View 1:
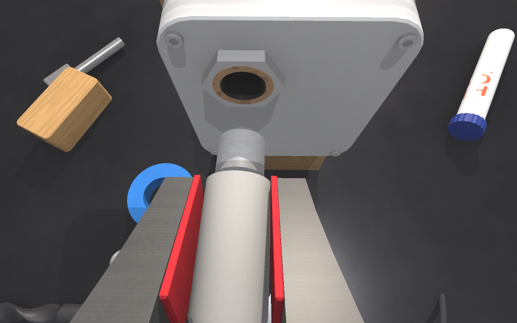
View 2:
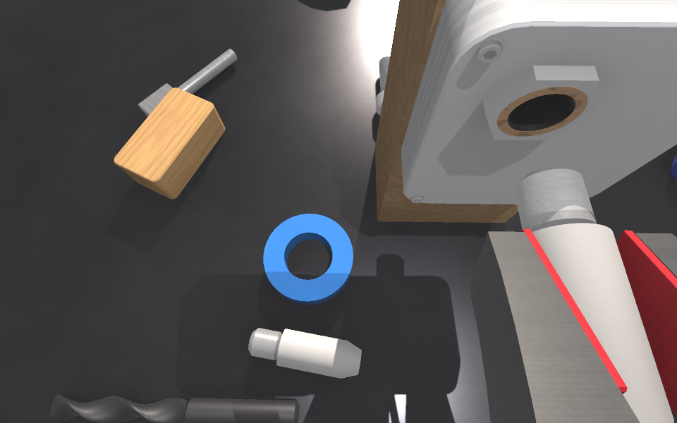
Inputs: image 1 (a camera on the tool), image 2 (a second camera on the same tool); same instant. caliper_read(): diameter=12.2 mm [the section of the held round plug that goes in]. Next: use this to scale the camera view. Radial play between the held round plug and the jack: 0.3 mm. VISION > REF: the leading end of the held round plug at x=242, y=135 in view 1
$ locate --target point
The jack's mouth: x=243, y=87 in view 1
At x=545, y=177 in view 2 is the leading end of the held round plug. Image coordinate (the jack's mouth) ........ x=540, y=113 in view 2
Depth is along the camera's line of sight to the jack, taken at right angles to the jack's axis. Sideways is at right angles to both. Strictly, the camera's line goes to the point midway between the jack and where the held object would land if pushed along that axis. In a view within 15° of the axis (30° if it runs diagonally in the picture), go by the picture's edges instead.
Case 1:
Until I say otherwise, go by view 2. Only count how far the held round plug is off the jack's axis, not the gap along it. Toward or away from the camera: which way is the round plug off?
Away from the camera

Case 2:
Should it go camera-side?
Yes.

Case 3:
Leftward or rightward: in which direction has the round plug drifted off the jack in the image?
Leftward

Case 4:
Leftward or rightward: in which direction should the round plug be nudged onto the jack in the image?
Rightward

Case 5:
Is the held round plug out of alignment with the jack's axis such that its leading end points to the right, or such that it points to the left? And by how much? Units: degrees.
Left, 1°

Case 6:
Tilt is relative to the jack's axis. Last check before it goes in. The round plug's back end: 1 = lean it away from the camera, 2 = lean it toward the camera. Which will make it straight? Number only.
1

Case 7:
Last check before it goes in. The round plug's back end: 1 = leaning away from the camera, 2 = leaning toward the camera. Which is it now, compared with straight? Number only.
2
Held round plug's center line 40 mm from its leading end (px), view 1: x=229, y=303
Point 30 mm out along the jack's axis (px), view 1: x=238, y=193
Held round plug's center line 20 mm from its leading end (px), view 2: x=569, y=272
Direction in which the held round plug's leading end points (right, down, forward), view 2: [0.04, -0.89, 0.46]
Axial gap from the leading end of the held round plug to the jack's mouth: 13.3 mm
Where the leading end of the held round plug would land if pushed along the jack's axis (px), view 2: x=533, y=123
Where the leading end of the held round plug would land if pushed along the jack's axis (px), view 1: x=244, y=94
